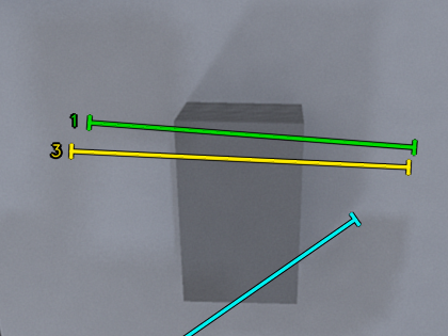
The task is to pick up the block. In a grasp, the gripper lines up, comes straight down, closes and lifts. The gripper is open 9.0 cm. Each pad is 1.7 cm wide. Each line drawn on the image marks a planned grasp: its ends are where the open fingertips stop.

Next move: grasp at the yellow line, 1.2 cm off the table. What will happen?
It's held firmly, and lifts cleanly.
